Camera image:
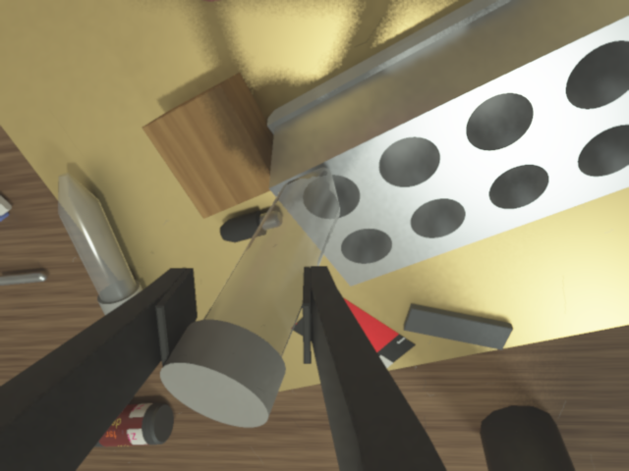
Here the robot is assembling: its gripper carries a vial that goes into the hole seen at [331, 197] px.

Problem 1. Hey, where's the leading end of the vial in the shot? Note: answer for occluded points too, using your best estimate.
[324, 173]
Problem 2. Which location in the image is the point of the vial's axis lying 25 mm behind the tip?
[308, 206]
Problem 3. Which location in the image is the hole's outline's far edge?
[332, 218]
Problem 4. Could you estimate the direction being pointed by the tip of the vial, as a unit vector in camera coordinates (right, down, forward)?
[0.29, -0.65, 0.70]
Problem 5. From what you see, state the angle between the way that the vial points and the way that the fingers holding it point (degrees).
33°
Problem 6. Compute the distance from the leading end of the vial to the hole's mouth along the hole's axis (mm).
1.2 mm
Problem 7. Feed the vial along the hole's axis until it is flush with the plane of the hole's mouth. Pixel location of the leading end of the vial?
[324, 172]
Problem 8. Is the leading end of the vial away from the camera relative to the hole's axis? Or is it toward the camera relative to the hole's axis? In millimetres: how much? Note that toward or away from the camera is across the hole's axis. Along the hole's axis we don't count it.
Toward, 15.7 mm
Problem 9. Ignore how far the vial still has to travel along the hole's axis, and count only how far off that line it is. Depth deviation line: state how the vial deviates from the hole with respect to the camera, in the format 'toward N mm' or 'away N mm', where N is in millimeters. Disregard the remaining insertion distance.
toward 15.7 mm
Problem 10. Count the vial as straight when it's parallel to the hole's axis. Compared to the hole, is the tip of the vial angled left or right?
Right.
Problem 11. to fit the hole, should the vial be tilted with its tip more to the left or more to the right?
left
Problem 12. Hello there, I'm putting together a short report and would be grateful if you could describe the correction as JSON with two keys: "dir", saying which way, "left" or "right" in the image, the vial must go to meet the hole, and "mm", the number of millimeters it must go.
{"dir": "right", "mm": 2.5}
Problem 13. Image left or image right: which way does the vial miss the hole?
Image left
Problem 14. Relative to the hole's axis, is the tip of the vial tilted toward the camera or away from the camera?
Away
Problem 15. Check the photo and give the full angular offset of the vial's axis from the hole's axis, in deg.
18°
